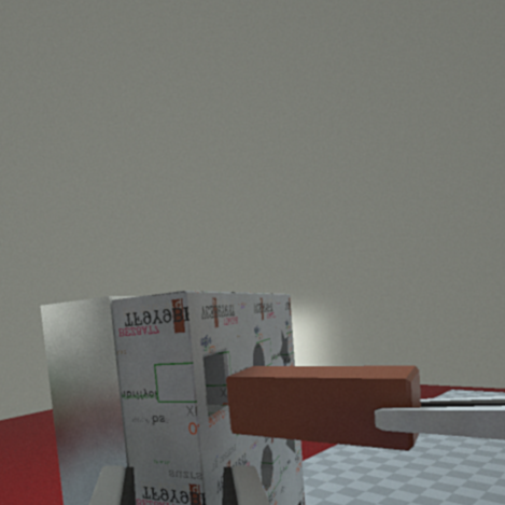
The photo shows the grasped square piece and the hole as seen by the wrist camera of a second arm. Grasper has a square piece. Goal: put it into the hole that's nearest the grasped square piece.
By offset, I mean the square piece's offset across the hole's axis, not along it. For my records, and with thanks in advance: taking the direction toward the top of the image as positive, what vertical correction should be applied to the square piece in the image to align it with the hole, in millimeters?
+5 mm
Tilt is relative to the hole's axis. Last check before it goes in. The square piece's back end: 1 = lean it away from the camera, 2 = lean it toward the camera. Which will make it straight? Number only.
1
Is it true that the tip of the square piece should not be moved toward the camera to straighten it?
No
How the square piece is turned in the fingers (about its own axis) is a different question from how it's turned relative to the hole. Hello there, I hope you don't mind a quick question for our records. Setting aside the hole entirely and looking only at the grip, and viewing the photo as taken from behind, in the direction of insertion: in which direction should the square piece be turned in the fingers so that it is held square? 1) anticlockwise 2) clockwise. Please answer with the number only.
2
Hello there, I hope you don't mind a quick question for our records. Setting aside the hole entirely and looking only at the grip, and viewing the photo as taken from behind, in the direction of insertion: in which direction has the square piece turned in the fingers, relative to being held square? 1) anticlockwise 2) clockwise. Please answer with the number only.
1
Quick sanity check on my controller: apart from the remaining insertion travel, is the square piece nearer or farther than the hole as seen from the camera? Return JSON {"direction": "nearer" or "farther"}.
{"direction": "nearer"}
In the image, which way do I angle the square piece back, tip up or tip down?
Tip down
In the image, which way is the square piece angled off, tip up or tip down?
Tip up
